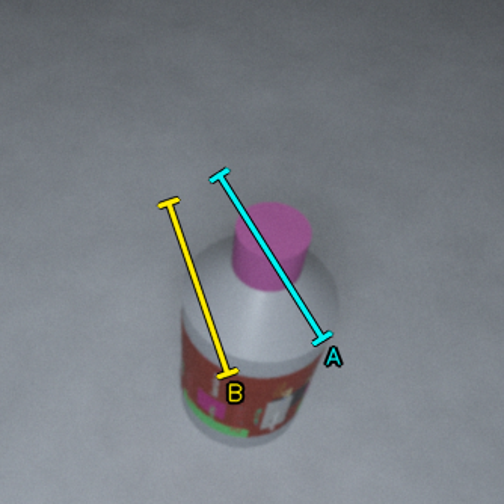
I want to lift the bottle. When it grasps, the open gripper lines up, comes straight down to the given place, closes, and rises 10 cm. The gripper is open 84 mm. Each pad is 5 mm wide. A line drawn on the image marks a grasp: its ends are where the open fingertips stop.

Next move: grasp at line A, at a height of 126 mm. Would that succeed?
Yes
